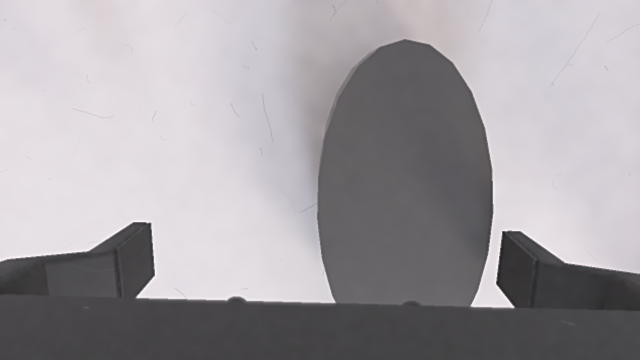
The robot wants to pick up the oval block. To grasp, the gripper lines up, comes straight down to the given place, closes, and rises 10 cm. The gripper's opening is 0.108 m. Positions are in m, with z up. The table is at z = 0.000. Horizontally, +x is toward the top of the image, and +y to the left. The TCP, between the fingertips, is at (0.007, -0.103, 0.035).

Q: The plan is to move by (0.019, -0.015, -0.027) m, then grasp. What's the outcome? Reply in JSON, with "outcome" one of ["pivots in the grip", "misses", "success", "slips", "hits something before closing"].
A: {"outcome": "success"}
